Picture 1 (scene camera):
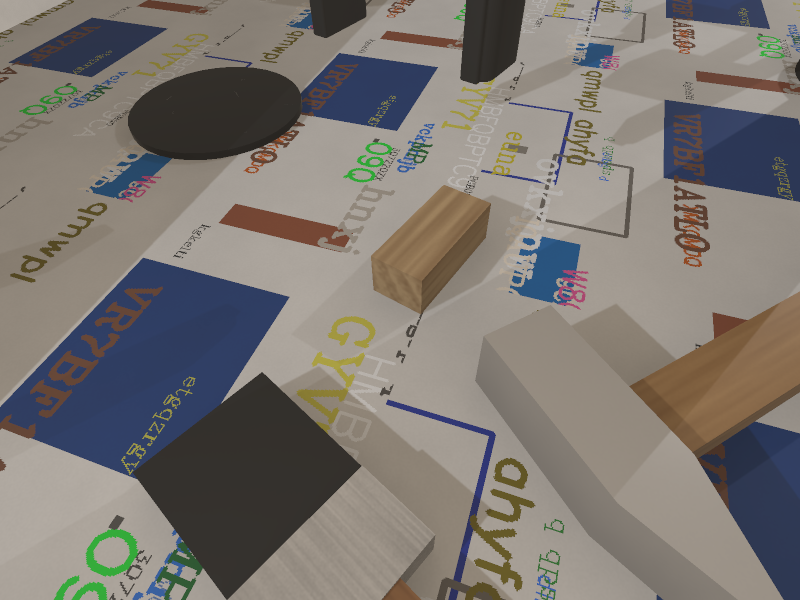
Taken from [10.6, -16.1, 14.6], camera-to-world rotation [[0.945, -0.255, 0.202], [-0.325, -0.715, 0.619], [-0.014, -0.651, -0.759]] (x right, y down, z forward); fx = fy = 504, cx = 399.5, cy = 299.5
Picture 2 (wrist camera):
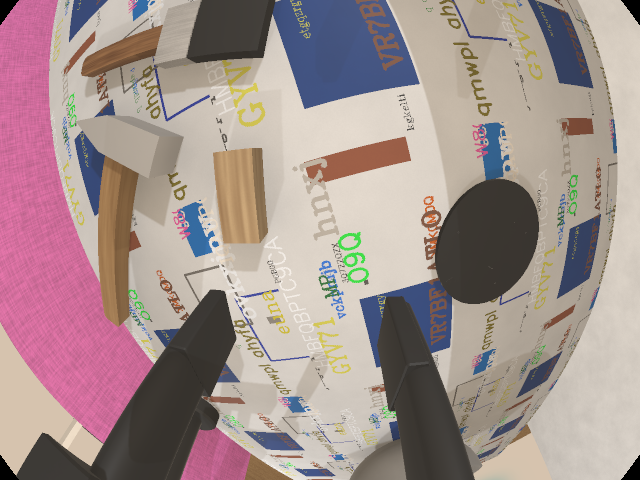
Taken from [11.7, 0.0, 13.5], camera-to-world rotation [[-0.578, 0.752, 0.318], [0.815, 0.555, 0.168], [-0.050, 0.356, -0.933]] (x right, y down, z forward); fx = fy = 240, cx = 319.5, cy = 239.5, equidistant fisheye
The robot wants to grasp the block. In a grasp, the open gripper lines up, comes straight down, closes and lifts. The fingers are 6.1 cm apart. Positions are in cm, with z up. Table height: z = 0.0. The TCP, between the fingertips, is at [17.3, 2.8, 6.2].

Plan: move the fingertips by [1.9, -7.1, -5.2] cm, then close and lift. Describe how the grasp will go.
A finger hits the block on the way in.
